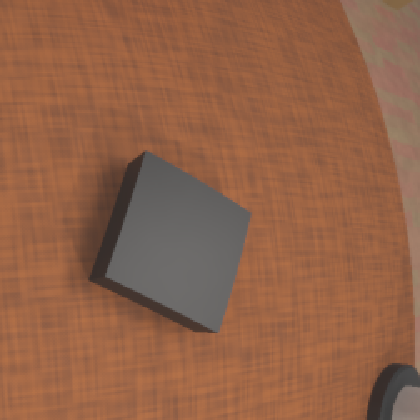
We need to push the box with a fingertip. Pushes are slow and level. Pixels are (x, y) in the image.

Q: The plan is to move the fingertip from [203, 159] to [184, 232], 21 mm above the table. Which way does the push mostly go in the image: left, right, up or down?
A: down

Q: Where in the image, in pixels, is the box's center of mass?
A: [174, 244]

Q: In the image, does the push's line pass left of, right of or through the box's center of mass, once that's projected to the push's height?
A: Through it

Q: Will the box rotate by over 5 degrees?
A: No.
